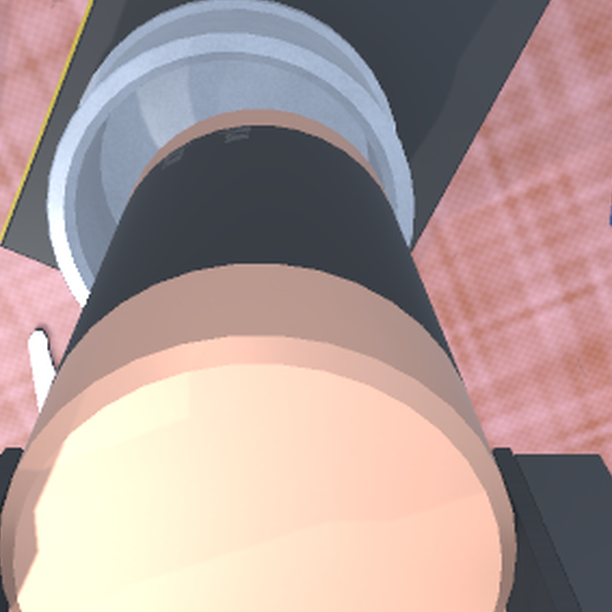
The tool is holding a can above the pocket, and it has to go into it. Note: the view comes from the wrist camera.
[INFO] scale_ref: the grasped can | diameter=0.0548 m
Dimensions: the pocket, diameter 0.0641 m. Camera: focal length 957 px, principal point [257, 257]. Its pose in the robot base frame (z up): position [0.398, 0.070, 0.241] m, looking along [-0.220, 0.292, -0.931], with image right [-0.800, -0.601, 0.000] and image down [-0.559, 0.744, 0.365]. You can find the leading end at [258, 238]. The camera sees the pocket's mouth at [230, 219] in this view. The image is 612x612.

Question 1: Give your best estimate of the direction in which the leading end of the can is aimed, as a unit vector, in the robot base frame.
[0.00, 0.00, -1.00]
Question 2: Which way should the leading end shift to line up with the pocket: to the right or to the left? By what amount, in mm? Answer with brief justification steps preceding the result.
Leading end at [258, 238], pocket at [230, 219]
Gap along the axis ≈ 0.3 mm
Pushed straight in, it lands at [258, 237]
Its miss has a component of 28.7 px to the right
Scale that way ≈ 4.89 px/mm
Offset = 28.7 / 4.89 = 5.9 mm
=> 5.9 mm left
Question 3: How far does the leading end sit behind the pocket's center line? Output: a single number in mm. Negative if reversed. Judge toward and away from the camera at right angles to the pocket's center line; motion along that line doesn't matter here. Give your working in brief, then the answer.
Leading end at [258, 238], pocket at [230, 219]
Gap along the axis ≈ 0.3 mm
Pushed straight in, it lands at [258, 237]
Its miss has a component of 16.9 px away from the viewer
Scale that way ≈ 4.6 px/mm
Offset = 16.9 / 4.6 = 3.7 mm
=> 3.7
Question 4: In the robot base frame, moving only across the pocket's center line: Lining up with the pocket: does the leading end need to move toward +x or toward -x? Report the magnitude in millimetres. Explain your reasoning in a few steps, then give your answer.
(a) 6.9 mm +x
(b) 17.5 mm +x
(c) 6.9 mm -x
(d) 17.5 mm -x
Move to the right ≈ -5.9 mm, along [-0.82, -0.57, 0.00]
Move away from the viewer ≈ -3.7 mm, along [-0.57, 0.82, 0.00]
x: -5.9 × -0.82 + -3.7 × -0.57 = 6.9 mm
=> a
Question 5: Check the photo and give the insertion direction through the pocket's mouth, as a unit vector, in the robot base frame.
[0.00, 0.00, -1.00]
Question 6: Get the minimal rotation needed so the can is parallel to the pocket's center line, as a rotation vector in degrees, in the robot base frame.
[0, 0, 0]
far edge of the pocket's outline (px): [226, 359]
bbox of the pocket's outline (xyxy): [73, 62, 387, 359]
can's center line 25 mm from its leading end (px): [258, 285]
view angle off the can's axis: 20°
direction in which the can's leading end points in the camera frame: [0.00, -0.36, 0.93]
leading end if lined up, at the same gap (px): [230, 220]
